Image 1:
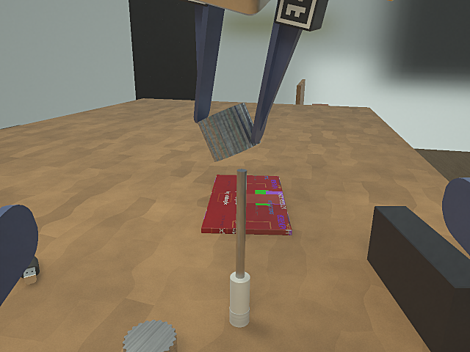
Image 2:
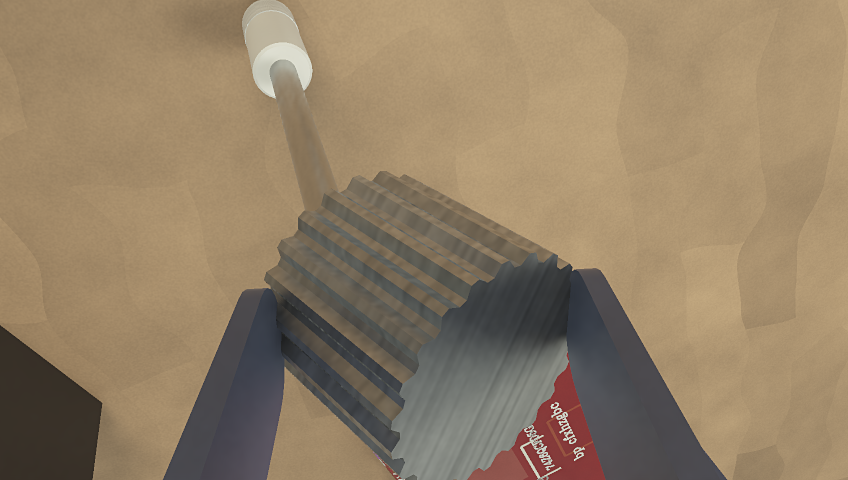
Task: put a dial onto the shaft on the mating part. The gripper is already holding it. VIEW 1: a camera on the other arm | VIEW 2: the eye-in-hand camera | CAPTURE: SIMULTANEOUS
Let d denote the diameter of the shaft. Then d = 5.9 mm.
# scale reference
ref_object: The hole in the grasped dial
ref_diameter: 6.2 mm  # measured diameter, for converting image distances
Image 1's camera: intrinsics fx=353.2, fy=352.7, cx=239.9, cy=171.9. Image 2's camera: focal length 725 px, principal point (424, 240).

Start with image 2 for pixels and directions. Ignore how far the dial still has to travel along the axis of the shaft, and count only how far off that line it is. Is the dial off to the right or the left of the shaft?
It's off to the right.
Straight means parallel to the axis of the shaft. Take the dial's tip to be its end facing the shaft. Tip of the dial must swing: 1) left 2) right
2
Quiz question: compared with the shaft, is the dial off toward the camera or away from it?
Toward it
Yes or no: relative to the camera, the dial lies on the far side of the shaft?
No
